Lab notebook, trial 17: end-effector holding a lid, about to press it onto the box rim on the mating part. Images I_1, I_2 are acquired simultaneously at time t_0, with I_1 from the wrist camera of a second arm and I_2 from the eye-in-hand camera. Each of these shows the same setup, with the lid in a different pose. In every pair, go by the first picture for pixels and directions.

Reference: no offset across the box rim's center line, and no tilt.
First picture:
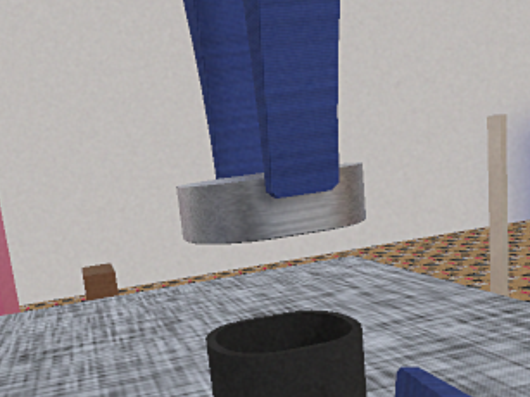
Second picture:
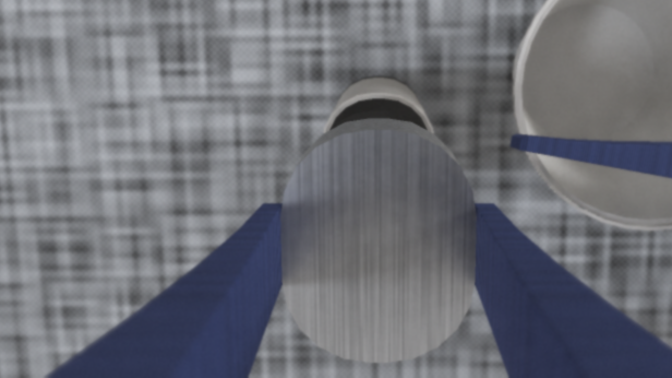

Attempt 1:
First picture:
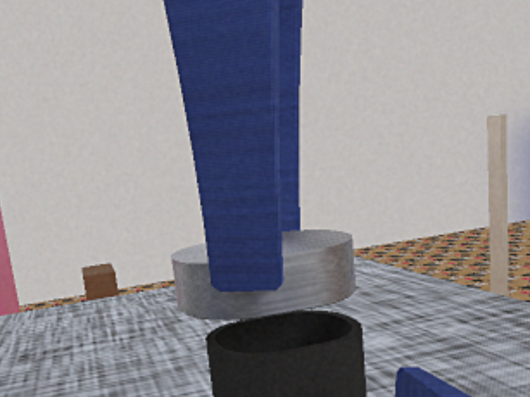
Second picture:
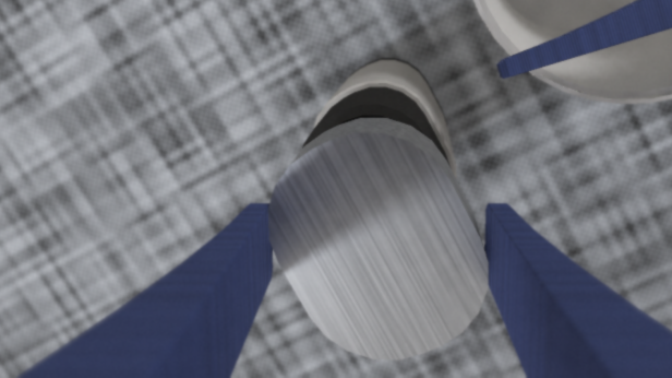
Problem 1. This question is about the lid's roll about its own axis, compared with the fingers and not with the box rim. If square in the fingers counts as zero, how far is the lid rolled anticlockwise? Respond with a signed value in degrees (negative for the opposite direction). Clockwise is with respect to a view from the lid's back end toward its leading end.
27.7
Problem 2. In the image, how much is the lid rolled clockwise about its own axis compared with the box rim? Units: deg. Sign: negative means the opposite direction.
0.7
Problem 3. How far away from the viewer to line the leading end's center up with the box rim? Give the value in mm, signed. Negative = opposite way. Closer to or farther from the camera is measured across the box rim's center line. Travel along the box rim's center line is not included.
0.9
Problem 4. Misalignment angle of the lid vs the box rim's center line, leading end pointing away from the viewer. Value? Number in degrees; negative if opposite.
0.0
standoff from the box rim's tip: 9.3 mm
